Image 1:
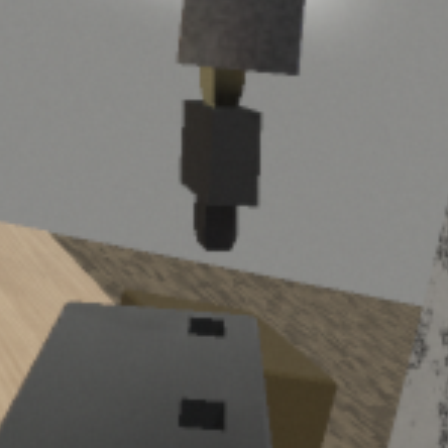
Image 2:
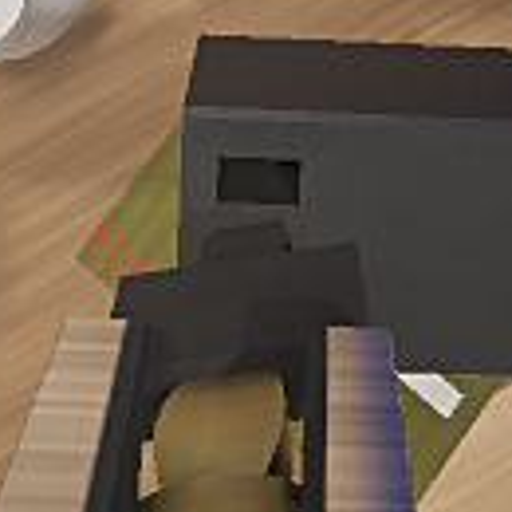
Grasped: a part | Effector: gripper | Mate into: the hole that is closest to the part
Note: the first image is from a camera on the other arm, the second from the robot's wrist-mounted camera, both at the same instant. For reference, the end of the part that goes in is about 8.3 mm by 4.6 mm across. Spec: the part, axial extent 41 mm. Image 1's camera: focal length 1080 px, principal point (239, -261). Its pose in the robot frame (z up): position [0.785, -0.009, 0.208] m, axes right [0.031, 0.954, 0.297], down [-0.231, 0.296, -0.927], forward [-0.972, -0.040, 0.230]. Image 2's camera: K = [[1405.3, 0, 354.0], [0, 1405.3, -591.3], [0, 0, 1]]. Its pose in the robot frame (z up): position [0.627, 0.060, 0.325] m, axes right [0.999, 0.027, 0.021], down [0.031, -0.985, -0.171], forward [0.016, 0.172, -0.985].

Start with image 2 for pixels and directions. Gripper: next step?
Tilt the part's back end 2° to the near side, pivoting on its leading end. Twist it 12° clockwise, as seen from its back end. Then push it straight in.
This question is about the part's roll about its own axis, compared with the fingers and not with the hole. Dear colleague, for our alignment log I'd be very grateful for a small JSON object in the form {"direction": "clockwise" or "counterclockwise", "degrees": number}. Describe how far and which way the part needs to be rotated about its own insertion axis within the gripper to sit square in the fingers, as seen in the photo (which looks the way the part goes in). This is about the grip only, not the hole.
{"direction": "clockwise", "degrees": 12}
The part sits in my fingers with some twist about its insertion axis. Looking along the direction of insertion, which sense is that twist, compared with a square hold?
Counterclockwise
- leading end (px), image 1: (214, 247)
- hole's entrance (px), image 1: (206, 326)
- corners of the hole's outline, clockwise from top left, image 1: (189, 316), (224, 319), (224, 337), (187, 334)
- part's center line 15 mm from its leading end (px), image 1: (219, 133)
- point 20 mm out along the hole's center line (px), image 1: (218, 172)
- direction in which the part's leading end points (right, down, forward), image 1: [-0.04, 0.97, -0.26]
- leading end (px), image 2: (250, 241)
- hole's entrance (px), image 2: (258, 181)
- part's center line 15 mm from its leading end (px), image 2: (235, 358)
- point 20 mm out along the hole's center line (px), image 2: (244, 313)
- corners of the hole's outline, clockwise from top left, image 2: (218, 156), (301, 160), (298, 205), (216, 202)
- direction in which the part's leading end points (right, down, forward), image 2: [0.01, -0.09, 1.00]
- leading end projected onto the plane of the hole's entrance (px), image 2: (257, 179)
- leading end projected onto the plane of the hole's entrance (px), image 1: (207, 326)
